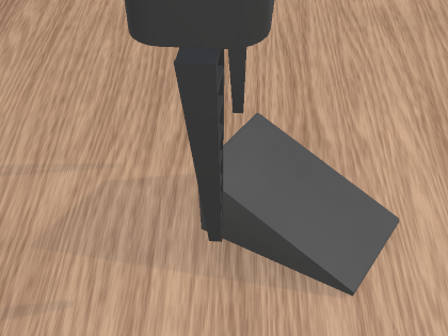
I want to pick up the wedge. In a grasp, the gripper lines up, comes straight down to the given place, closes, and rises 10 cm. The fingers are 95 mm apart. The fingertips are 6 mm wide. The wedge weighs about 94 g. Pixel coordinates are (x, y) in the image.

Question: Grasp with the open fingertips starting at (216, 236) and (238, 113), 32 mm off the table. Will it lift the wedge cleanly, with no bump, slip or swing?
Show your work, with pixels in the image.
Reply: Way in: clear.
The fingers overlap it by 7 mm from their tips.
They meet a corner or a slope.
That's too steep for friction to hold.
Answer: No.
